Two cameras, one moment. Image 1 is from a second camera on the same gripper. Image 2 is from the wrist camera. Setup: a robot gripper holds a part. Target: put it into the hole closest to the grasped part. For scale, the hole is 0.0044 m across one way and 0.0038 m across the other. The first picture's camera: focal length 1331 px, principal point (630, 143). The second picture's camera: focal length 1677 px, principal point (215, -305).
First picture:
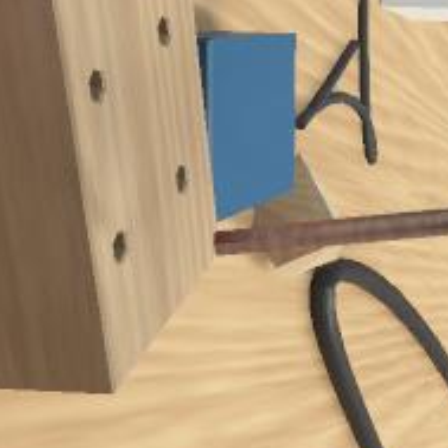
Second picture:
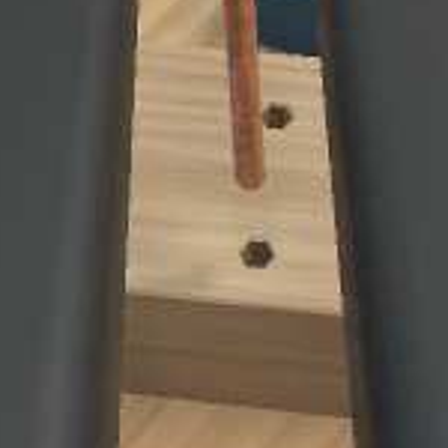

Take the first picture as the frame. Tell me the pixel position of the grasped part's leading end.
(216, 243)
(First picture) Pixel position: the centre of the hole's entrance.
(121, 246)
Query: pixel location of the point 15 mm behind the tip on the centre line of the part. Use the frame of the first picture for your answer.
(333, 232)
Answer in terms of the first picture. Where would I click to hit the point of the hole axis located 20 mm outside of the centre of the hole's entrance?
(273, 253)
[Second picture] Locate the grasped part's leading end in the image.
(250, 181)
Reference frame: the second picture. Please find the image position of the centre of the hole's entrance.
(256, 252)
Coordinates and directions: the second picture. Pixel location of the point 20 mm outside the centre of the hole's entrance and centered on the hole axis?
(254, 144)
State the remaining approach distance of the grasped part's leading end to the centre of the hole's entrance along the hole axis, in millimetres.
12.3 mm
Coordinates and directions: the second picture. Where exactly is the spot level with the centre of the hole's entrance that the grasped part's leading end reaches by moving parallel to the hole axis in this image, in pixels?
(252, 246)
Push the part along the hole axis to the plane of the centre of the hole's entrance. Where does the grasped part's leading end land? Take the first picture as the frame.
(123, 239)
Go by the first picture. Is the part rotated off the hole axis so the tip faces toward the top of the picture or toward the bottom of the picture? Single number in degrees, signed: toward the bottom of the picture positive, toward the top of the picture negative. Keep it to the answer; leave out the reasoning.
+8.1
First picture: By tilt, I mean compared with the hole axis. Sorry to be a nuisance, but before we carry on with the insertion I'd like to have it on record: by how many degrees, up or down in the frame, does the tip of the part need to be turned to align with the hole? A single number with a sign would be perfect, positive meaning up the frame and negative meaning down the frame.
+8.1°
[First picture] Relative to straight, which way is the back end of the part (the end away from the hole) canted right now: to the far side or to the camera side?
Far side
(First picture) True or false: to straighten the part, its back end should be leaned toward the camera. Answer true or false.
true
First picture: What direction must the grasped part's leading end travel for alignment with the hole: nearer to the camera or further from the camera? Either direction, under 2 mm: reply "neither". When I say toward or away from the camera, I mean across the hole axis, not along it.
neither
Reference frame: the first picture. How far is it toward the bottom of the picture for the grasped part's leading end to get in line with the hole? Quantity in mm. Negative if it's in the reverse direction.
+0.9
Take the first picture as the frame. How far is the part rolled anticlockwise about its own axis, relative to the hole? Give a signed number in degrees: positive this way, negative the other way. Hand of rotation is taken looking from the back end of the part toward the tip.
+8.6
